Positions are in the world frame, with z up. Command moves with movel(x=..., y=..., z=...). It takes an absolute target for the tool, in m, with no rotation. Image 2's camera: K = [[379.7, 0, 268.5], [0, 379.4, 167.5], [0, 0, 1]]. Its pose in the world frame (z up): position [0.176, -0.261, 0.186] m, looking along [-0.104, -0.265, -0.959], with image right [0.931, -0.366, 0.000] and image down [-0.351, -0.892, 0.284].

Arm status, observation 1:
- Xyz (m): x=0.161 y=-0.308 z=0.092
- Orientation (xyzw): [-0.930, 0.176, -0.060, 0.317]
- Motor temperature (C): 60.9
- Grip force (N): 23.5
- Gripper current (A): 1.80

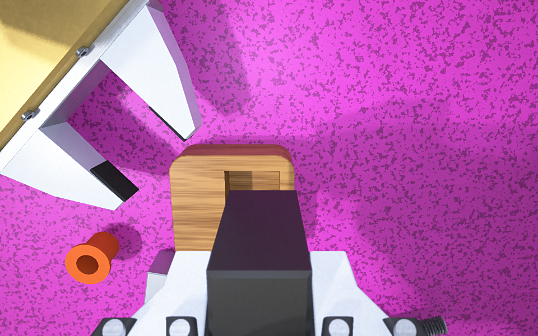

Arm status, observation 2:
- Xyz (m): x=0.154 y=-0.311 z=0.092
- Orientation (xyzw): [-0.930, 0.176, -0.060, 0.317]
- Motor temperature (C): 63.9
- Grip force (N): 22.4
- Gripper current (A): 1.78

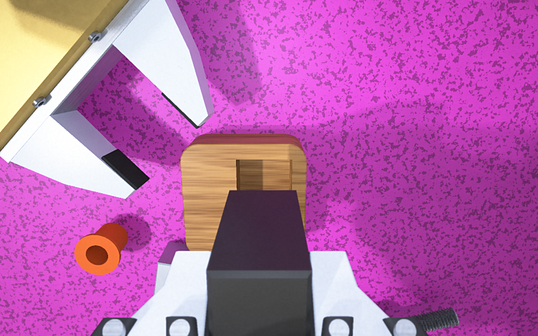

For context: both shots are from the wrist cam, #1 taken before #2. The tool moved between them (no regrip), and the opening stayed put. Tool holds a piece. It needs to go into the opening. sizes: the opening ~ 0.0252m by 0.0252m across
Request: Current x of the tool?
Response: 0.154
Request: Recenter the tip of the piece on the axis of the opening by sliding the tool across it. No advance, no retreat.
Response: movel(x=0.154, y=-0.311, z=0.092)
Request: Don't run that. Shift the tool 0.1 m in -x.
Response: movel(x=0.054, y=-0.311, z=0.092)
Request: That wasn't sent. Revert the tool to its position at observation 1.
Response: movel(x=0.161, y=-0.308, z=0.092)
